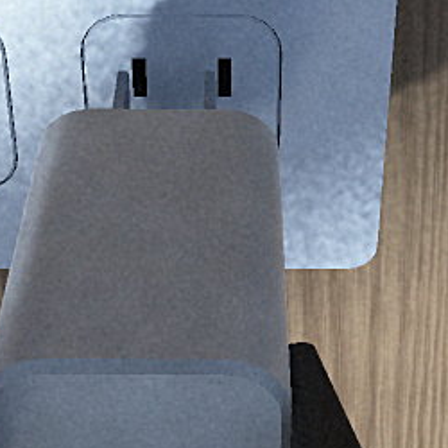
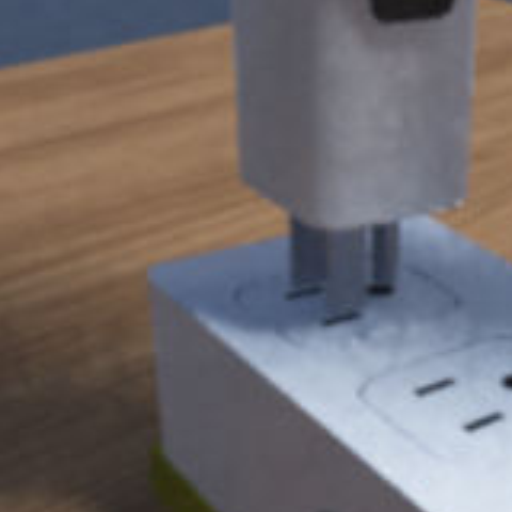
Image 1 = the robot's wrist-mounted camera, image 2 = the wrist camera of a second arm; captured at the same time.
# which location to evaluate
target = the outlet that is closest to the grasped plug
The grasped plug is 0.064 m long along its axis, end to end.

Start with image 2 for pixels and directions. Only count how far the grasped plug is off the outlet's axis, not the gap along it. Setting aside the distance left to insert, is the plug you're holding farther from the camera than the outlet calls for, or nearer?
Nearer
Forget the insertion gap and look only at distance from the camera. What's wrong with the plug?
Too close to the camera.
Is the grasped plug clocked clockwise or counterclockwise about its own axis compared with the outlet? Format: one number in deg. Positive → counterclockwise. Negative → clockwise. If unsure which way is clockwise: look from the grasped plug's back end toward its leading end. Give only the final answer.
0
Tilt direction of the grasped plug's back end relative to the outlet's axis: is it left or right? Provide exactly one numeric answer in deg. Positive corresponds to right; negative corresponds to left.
+1
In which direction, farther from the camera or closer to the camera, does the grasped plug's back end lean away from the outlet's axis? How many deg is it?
0°
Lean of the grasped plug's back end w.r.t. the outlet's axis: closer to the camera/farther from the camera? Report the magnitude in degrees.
0°
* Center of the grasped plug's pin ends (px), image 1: (168, 115)
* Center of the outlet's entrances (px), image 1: (182, 106)
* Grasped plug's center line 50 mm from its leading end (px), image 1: (146, 369)
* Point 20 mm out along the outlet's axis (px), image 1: (177, 187)
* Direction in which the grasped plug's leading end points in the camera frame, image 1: [0.00, -0.53, 0.85]
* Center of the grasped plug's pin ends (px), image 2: (355, 290)
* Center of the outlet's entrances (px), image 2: (349, 298)
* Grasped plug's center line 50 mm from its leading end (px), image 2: (355, 6)
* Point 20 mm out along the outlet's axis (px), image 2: (346, 193)
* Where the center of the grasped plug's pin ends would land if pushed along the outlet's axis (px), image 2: (355, 302)
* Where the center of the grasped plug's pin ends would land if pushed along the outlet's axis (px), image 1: (169, 105)
